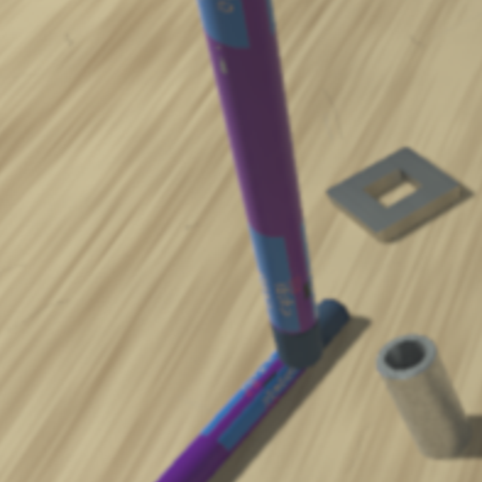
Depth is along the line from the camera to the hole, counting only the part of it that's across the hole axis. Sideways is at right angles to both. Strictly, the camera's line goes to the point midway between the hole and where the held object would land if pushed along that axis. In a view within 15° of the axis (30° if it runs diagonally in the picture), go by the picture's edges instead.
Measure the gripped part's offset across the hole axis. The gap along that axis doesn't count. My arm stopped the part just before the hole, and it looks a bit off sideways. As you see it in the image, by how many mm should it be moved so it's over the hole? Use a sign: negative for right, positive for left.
-17.0 mm
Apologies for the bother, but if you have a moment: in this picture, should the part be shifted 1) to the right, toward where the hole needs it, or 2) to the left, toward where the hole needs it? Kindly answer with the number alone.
1
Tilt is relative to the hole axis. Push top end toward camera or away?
away
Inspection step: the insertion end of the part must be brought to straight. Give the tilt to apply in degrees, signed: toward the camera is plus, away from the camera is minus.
21.9°
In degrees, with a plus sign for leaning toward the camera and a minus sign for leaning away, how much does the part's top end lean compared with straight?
+21.9°
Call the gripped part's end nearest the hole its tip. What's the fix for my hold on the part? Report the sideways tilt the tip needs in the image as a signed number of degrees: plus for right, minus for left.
9.9°
